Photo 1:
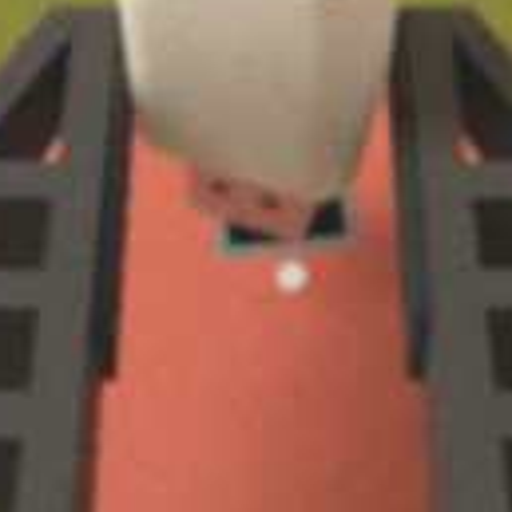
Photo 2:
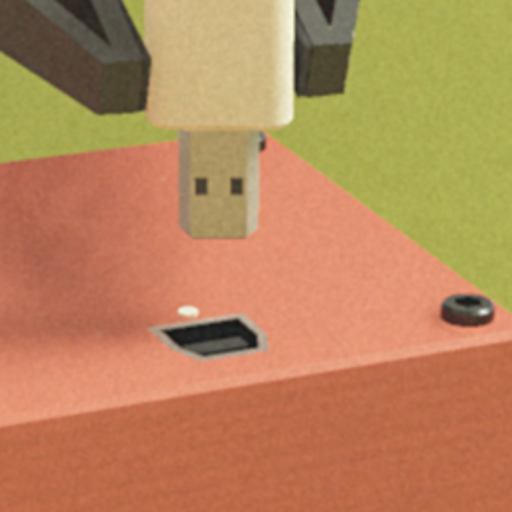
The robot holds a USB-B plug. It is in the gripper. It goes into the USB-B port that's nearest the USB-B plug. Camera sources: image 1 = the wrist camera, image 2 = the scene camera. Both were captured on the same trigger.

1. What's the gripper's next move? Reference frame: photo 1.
Turn the USB-B plug 24° anticlockwise, as seen from its top. Move the USB-B plug 1 mm to the right and 4 mm further from the camera. Then guide it straight in.
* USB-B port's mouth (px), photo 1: (281, 192)
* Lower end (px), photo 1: (261, 180)
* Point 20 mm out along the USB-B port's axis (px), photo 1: (283, 69)
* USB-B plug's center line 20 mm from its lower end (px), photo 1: (261, 49)
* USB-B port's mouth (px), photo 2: (215, 338)
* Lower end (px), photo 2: (218, 227)
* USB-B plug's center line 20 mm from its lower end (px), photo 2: (218, 37)
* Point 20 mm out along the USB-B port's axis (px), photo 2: (217, 152)
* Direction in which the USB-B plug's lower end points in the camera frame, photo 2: [-0.04, 0.91, 0.40]
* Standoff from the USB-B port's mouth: 11 mm
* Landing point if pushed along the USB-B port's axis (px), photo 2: (217, 323)
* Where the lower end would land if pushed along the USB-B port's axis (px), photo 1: (262, 238)
